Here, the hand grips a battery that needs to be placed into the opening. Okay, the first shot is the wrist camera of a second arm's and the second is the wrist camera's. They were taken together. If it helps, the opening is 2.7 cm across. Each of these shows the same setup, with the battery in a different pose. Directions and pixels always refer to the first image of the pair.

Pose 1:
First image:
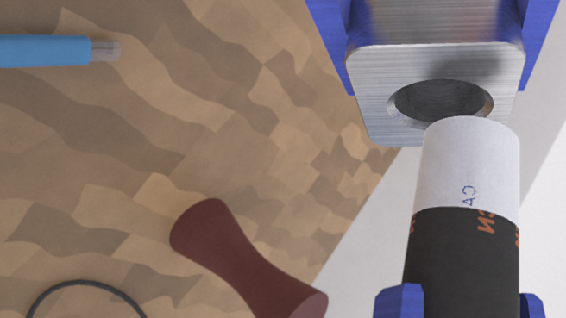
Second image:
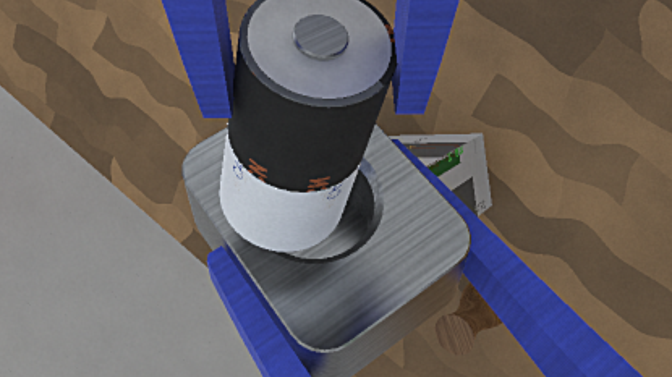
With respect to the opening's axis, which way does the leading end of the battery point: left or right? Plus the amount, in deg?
right, 8°
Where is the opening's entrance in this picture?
x=440, y=107

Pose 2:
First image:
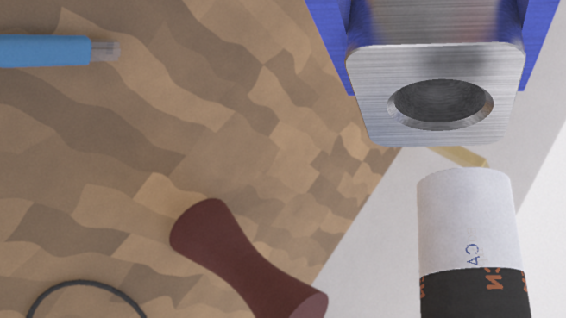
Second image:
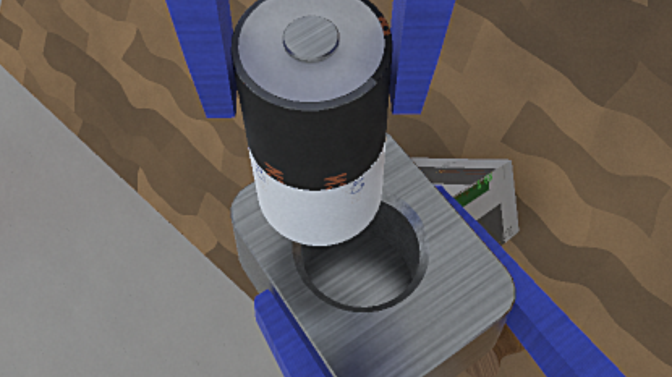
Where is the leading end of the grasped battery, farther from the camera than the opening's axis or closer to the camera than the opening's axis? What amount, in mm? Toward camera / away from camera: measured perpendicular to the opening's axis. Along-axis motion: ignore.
farther, 8 mm
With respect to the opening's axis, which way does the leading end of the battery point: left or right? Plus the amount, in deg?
left, 2°
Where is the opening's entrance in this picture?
x=440, y=107

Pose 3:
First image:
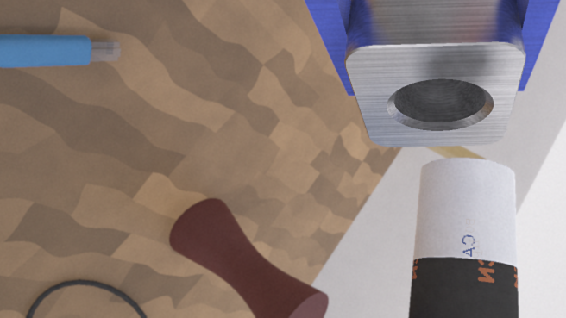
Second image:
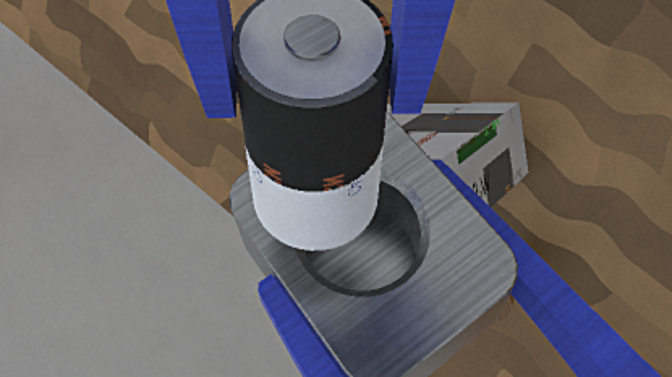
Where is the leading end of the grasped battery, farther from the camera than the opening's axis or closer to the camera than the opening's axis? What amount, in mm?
farther, 7 mm
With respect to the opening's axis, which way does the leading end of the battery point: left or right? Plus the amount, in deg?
right, 5°
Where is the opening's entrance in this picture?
x=440, y=107
